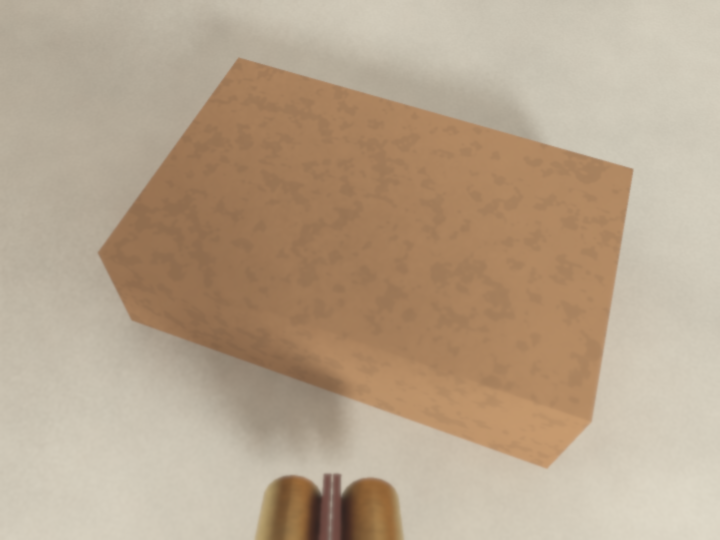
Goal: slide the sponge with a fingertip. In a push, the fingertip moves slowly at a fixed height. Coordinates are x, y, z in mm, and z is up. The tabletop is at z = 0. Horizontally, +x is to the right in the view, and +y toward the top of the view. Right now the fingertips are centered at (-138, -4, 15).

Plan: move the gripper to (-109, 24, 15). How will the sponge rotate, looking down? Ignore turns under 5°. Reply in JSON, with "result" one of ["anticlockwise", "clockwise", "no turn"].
{"result": "anticlockwise"}

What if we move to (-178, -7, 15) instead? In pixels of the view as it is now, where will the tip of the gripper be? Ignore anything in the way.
(81, 524)
